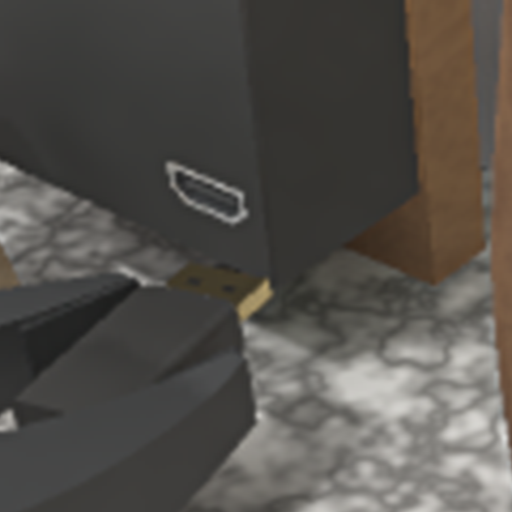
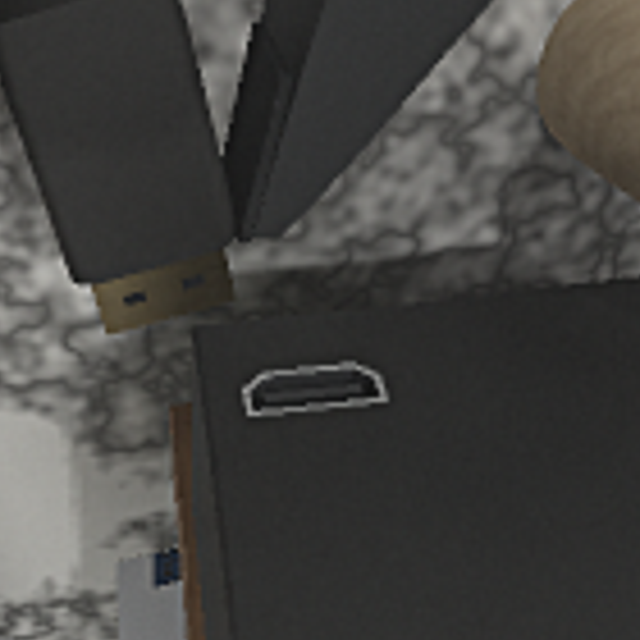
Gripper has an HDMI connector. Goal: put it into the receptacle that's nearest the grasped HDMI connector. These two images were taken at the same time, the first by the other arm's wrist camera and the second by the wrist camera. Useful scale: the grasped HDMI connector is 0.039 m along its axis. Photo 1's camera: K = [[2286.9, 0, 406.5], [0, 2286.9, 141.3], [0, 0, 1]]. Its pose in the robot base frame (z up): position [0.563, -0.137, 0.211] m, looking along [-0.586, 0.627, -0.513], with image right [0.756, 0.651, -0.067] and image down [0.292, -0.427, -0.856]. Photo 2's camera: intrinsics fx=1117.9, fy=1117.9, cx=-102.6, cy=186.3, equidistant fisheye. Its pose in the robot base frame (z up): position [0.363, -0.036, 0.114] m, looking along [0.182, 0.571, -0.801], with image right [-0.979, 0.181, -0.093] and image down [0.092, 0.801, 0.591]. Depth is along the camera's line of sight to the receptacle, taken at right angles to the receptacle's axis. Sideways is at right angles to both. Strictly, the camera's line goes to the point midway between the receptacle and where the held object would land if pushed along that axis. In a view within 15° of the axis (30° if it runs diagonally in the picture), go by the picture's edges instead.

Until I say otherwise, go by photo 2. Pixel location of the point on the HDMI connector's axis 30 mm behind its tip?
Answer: (98, 66)

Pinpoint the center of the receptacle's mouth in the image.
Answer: (313, 388)

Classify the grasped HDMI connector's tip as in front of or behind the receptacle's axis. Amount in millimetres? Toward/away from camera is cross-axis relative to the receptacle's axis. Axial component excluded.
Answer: behind, 0.8 mm

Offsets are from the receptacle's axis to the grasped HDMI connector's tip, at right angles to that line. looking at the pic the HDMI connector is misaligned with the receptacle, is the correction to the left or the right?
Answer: to the right

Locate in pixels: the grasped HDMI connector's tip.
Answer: (168, 305)

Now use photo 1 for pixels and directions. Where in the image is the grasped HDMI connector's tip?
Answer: (231, 282)

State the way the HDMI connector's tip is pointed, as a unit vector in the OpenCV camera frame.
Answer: [0.51, -0.48, 0.72]

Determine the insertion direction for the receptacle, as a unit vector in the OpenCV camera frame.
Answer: [0.65, -0.43, 0.63]

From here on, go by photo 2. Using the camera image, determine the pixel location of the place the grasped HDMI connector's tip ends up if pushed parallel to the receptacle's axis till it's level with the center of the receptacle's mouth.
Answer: (171, 380)

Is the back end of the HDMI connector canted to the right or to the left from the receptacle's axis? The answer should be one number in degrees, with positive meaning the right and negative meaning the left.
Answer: -10

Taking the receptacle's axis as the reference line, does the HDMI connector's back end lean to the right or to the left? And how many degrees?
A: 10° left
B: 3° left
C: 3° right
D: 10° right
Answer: A

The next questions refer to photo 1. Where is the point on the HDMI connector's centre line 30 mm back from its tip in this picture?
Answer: (105, 399)

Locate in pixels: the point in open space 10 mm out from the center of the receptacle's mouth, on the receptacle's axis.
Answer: (159, 225)

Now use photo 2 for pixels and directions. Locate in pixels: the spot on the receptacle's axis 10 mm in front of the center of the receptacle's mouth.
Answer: (319, 322)

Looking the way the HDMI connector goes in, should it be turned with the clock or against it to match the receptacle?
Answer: With it

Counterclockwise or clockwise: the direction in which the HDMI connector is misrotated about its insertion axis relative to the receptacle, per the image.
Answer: counterclockwise

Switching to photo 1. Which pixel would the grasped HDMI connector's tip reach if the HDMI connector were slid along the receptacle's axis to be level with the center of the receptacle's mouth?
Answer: (285, 247)

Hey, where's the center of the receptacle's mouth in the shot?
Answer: (207, 195)
